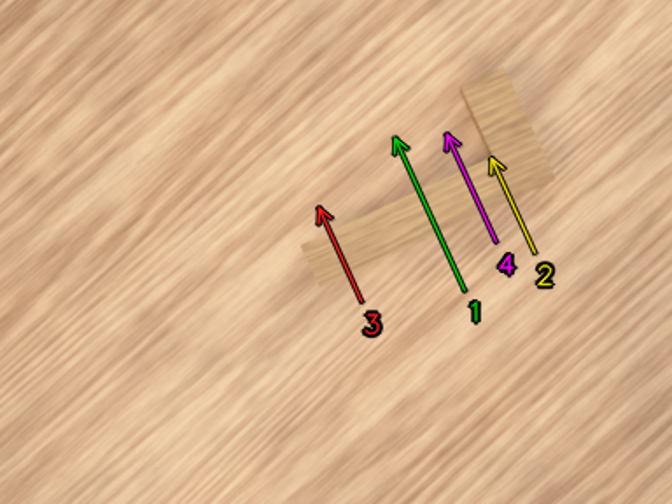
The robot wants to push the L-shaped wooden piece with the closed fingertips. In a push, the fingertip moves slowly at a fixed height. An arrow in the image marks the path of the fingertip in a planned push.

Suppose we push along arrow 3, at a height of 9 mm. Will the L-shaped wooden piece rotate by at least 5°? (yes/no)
yes
